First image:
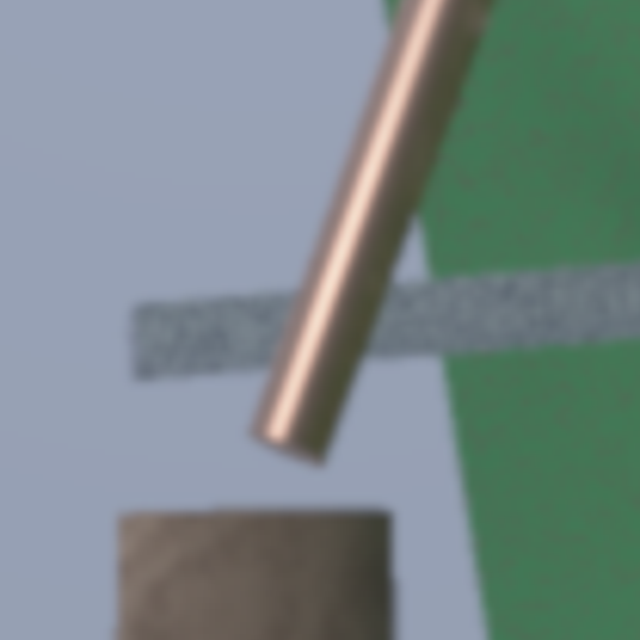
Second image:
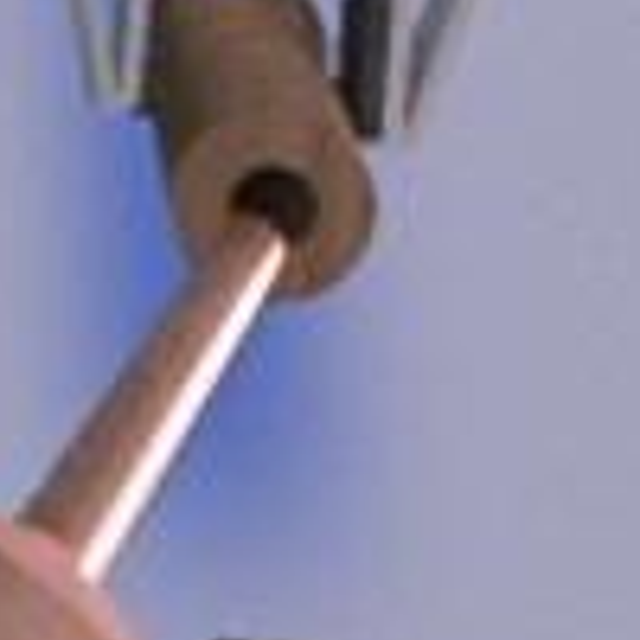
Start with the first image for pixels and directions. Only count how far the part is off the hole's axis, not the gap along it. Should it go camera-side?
Yes.
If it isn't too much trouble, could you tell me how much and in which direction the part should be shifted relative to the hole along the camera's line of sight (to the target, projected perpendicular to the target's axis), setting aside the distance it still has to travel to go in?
2 mm toward the camera
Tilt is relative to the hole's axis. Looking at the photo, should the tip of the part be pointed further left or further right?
It should be pointed further right.
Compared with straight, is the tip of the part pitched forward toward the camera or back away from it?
The tip is pitched forward toward the camera.
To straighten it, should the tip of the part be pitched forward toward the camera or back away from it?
The tip should be pitched back away from the camera.
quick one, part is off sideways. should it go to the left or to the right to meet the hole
to the left
